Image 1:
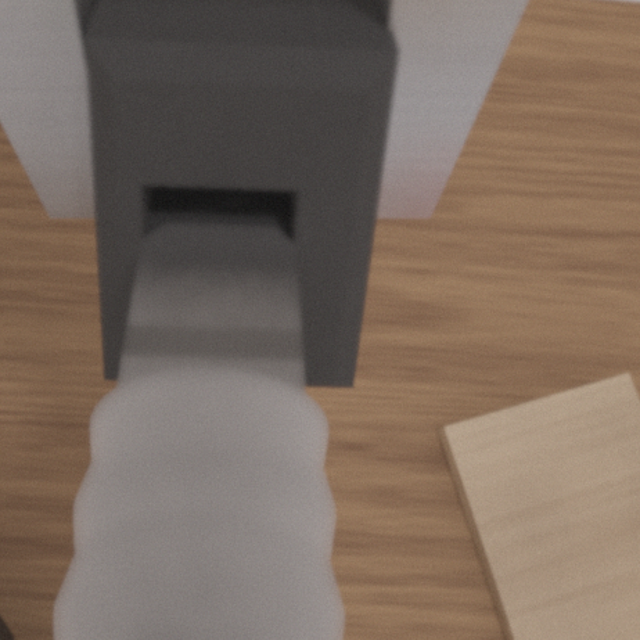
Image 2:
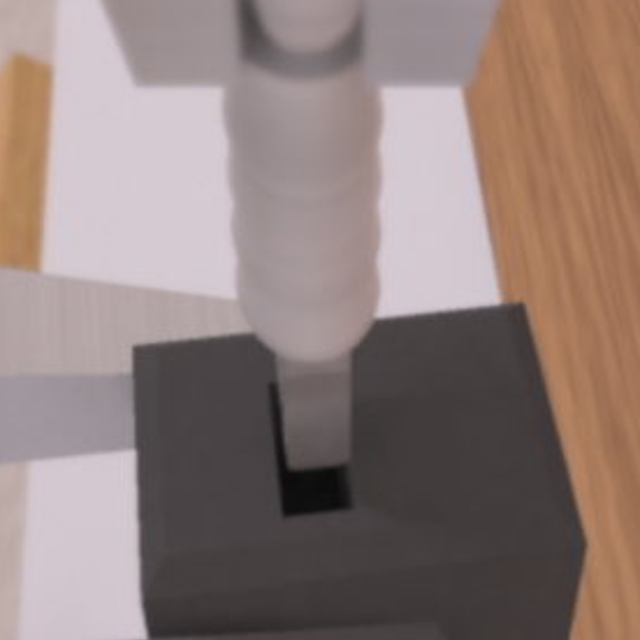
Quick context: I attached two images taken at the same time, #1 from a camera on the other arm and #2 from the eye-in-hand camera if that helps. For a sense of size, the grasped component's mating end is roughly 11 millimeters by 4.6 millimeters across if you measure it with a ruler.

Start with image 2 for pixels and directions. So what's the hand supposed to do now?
It's lined up and straight, so guide it straight in.
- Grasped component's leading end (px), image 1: x=219, y=243
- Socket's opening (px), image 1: x=219, y=217
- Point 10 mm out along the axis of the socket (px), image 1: x=214, y=302
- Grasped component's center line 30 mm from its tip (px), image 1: x=199, y=622
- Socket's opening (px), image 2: x=310, y=443
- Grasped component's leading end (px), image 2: x=311, y=420
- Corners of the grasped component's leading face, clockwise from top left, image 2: x=284, y=379, x=326, y=374, x=339, y=464, x=295, y=470
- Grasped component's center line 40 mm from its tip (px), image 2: x=301, y=55
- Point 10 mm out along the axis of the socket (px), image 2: x=307, y=371
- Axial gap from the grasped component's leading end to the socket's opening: 3.0 mm
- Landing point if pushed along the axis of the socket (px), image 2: x=312, y=442
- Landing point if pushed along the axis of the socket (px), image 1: x=221, y=220
